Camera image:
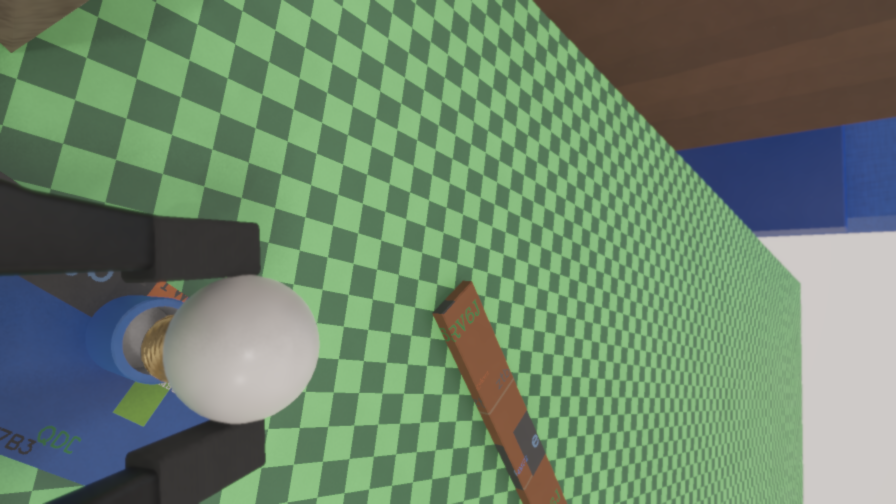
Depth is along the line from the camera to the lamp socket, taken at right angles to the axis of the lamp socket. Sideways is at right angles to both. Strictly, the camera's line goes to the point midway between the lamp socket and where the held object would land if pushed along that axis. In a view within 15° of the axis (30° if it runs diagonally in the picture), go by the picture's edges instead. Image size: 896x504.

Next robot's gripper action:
Tilt the grasped light bulb's back end 5.2° toward the bottom of the picture and 2.1° to the far side, pivoting on its leading end. Shift the grasped light bulb 0.9 mm toward the top of the picture and 1.3 mm to the far side. Then slide it straight in.
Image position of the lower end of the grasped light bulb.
(176, 348)
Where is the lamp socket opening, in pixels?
(161, 340)
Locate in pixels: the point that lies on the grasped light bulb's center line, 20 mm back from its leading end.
(220, 347)
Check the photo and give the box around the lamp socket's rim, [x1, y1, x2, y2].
[122, 306, 196, 375]
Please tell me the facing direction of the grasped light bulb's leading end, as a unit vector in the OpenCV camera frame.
[-0.74, 0.14, 0.66]
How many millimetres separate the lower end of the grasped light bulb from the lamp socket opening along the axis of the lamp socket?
12.5 mm
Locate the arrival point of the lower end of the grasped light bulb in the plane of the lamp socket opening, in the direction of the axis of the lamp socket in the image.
(153, 343)
